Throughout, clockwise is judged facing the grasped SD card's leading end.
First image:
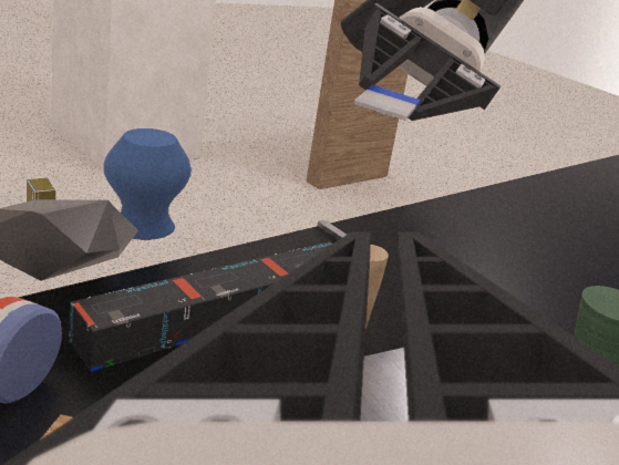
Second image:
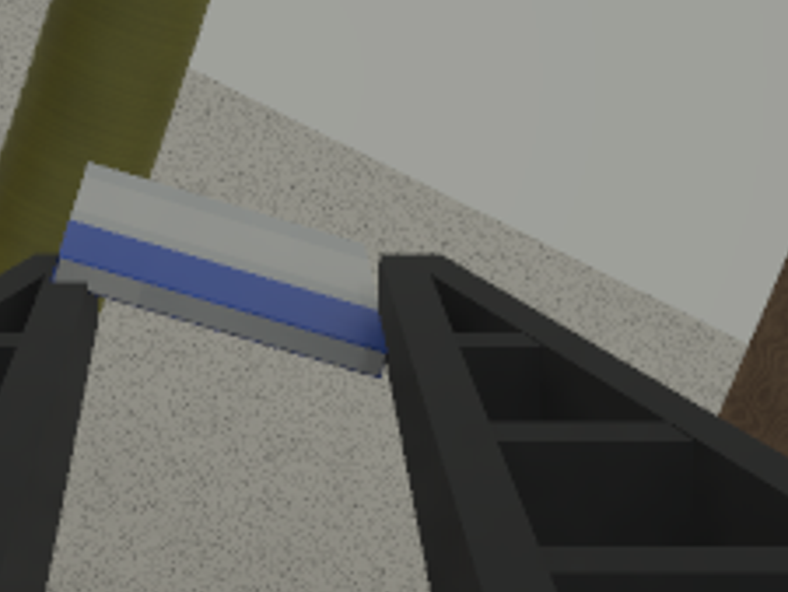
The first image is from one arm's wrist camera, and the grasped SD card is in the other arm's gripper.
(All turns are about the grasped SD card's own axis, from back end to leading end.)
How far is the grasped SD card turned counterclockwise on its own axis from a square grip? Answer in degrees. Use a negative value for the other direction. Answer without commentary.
17
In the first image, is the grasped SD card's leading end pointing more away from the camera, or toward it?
toward
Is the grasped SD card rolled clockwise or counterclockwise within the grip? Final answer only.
counterclockwise
